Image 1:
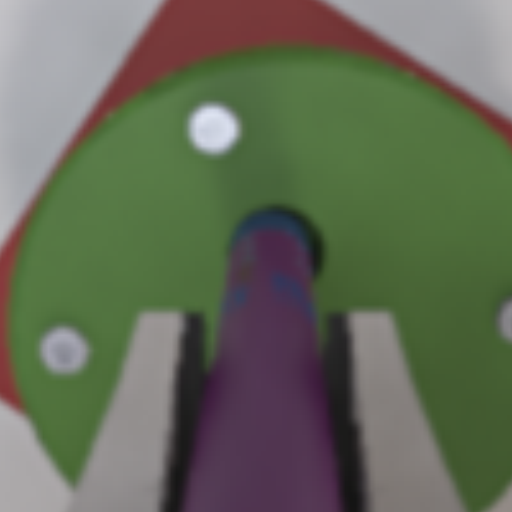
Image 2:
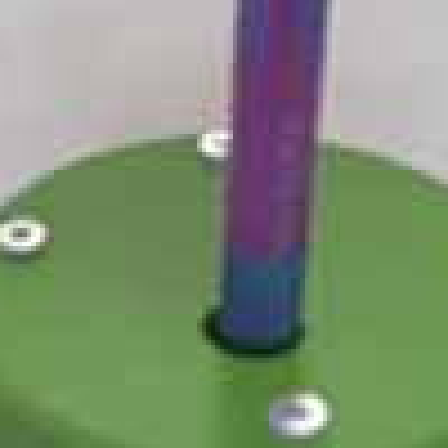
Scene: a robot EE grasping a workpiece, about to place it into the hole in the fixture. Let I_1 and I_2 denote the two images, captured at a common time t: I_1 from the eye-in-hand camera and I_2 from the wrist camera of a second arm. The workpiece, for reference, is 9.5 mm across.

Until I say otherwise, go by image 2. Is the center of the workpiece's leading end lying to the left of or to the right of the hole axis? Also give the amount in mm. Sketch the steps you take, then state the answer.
Leading end at [259, 326], hole at [253, 328]
Gap along the axis ≈ 1.1 mm
Pushed straight in, it lands at [259, 334]
Its miss has a component of 6.6 px to the right
Scale that way ≈ 8.81 px/mm
Offset = 6.6 / 8.81 = 0.7 mm
Final answer: right, 0.7 mm
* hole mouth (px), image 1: [276, 252]
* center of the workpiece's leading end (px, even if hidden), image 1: [269, 247]
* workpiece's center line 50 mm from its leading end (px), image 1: [266, 361]
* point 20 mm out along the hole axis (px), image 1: [278, 289]
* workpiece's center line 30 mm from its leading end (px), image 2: [276, 88]
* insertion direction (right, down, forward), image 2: [-0.04, 0.85, 0.53]
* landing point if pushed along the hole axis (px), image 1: [269, 245]
